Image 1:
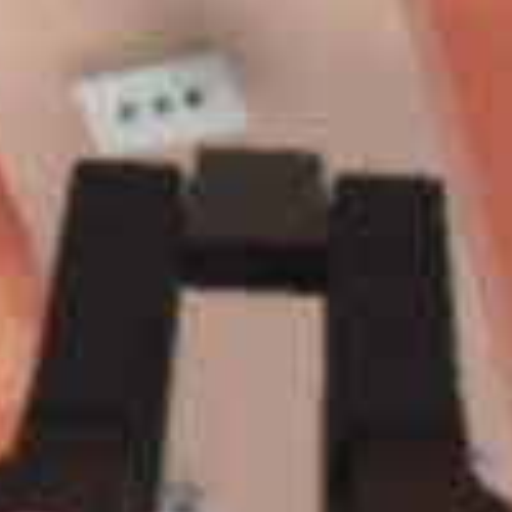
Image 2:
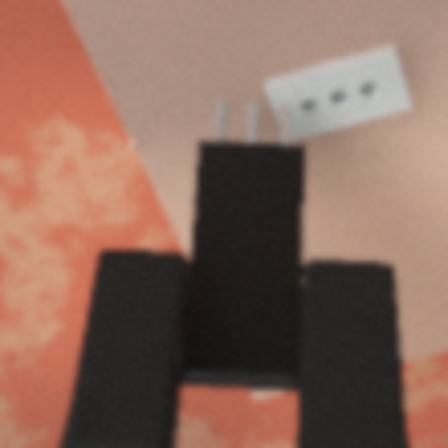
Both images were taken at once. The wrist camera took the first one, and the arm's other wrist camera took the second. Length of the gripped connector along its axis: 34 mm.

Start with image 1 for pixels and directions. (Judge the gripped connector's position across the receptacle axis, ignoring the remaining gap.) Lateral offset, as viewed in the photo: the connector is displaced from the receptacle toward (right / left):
Right
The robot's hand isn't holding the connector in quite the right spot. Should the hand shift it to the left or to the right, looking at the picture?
It should shift it to the left.
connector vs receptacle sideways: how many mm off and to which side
10 mm, right
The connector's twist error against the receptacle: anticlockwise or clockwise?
The twist error is clockwise.
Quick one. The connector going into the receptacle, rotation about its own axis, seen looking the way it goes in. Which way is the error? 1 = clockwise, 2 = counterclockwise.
1
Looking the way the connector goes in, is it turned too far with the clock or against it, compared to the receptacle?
With it
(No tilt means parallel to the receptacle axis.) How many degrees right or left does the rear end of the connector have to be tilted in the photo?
2° left.
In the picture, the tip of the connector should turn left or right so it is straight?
right
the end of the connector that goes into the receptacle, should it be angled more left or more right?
right
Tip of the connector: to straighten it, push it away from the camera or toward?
Toward
